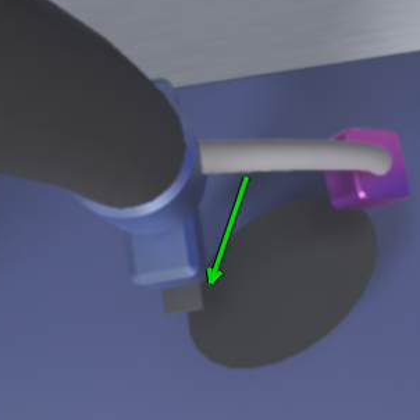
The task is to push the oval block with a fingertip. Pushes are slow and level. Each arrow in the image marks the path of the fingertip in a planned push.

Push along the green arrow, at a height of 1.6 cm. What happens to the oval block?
It slides, and turns counterclockwise by about 20° (seen from above).
